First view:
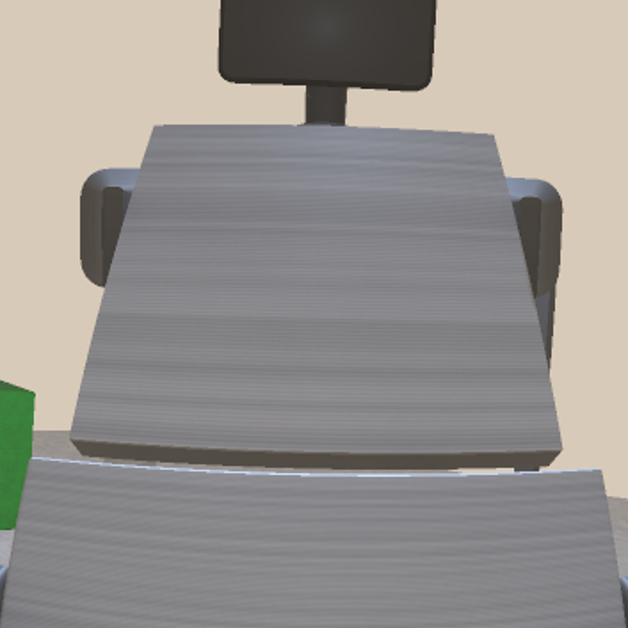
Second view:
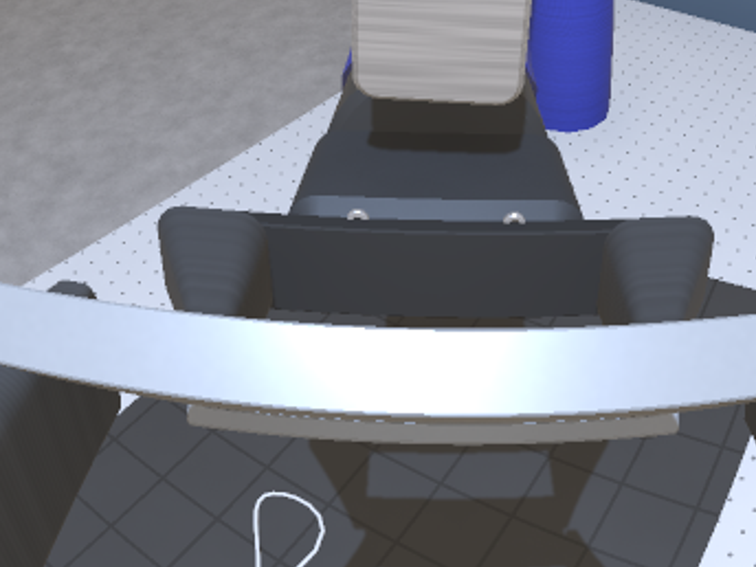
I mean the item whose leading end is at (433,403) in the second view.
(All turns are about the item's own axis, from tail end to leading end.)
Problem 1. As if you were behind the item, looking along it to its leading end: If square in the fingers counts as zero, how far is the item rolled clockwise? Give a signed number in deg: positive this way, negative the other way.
0
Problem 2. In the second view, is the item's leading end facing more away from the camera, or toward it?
away
